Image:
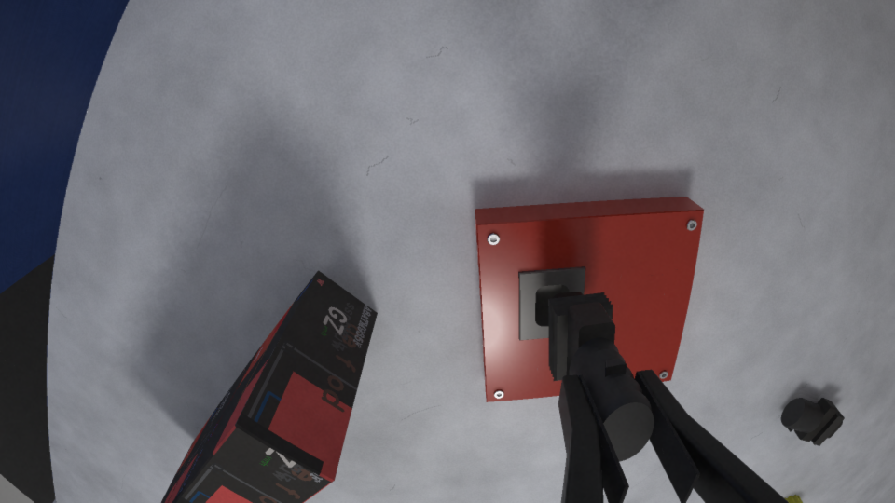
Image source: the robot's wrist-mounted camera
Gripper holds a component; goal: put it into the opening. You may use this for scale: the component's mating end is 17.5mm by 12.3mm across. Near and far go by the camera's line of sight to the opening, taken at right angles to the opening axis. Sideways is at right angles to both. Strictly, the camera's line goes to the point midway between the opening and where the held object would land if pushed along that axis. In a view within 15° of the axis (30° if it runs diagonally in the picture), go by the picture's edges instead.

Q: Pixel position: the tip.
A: (567, 313)
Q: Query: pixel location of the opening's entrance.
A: (552, 306)
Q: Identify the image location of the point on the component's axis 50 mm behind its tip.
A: (609, 399)
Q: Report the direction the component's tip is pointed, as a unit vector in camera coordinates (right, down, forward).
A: [0.00, -0.33, 0.95]
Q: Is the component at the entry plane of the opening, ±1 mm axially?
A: No
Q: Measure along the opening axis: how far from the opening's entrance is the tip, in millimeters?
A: 6 mm
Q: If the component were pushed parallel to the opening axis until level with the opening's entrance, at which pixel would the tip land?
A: (563, 304)
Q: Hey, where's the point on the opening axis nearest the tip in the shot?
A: (555, 315)
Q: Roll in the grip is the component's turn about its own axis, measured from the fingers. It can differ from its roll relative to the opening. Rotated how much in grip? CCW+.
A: +6°
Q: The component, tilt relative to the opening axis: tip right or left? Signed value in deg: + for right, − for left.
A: -3
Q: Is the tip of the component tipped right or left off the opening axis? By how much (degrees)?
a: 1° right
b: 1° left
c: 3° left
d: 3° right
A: c
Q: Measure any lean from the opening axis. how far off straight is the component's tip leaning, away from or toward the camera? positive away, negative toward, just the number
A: +5°
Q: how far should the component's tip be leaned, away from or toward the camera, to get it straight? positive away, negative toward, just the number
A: -5°
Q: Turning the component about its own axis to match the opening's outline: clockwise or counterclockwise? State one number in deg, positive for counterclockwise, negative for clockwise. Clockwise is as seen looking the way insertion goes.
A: -1
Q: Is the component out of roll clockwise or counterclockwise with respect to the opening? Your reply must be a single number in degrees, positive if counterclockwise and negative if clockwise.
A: 1
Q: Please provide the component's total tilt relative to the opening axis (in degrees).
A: 5°
